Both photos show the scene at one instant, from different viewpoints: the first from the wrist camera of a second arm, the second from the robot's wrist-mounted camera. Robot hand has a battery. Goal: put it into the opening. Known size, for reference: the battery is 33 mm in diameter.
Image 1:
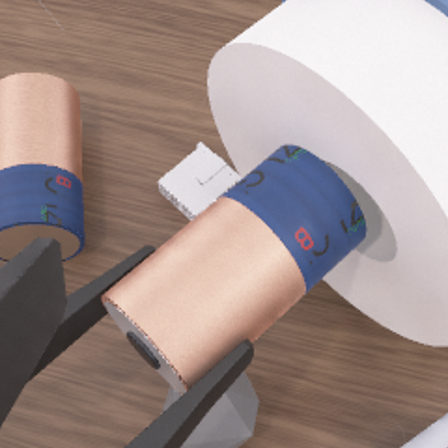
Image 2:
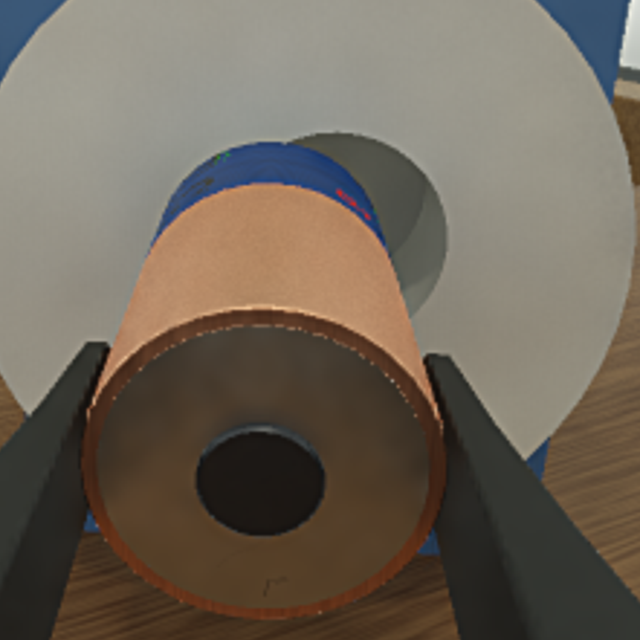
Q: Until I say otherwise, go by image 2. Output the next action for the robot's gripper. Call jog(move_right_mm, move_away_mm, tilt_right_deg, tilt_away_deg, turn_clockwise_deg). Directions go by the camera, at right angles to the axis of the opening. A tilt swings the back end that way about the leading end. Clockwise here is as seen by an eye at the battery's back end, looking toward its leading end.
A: jog(9.1, -0.7, -1, 1, 0)
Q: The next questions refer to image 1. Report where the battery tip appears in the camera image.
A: (320, 194)
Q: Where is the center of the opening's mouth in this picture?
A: (349, 211)
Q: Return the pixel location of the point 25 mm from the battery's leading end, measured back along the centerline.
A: (252, 254)
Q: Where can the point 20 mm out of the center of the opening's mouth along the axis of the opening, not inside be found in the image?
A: (293, 259)
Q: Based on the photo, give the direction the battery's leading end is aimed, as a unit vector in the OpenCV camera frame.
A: [0.72, -0.63, 0.30]
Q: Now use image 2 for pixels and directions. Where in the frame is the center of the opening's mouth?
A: (330, 245)
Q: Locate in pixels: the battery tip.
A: (268, 252)
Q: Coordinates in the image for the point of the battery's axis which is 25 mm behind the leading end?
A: (265, 319)
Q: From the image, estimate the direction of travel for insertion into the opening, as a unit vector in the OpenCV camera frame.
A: [0.12, -0.42, 0.90]
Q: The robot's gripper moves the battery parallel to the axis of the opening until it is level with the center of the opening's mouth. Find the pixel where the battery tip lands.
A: (268, 249)
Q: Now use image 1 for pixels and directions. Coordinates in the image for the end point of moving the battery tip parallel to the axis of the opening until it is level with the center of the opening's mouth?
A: (324, 191)
